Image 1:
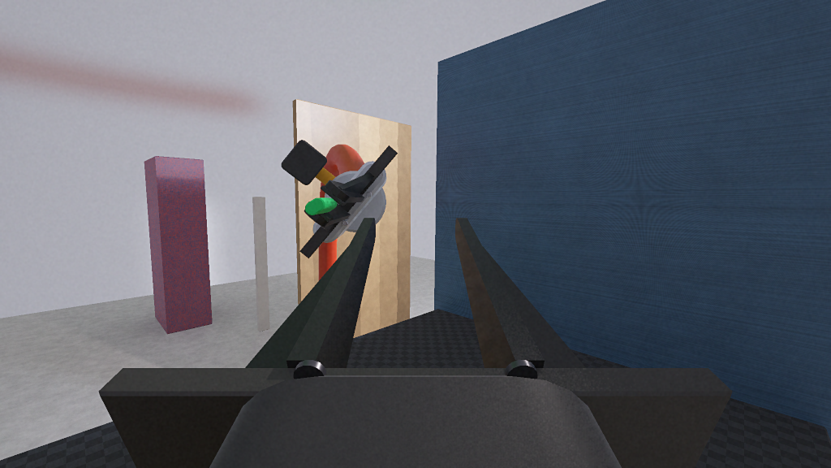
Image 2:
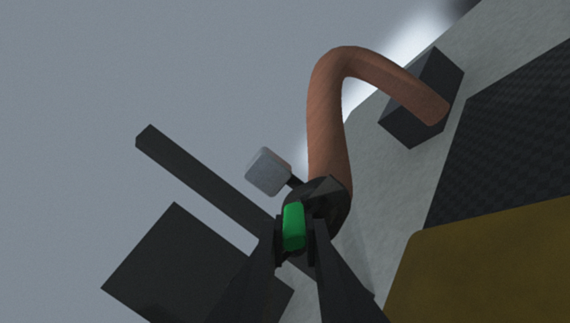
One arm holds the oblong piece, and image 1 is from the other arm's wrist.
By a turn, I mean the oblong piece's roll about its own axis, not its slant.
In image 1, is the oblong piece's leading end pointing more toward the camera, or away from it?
toward
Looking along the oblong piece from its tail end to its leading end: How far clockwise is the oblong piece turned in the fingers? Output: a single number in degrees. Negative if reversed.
-17
